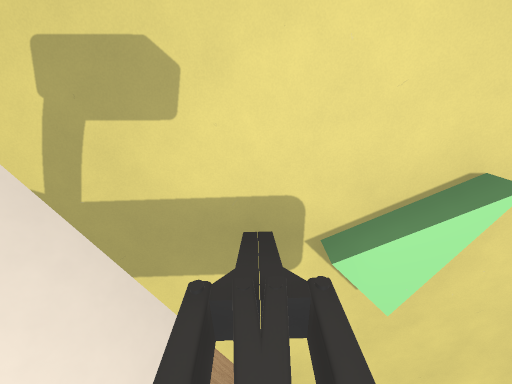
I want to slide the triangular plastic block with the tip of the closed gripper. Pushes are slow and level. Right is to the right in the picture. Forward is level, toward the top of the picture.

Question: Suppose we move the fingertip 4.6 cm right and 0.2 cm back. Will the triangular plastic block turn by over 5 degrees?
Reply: No.

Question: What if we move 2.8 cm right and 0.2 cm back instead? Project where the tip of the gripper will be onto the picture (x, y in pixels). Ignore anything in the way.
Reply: (315, 251)
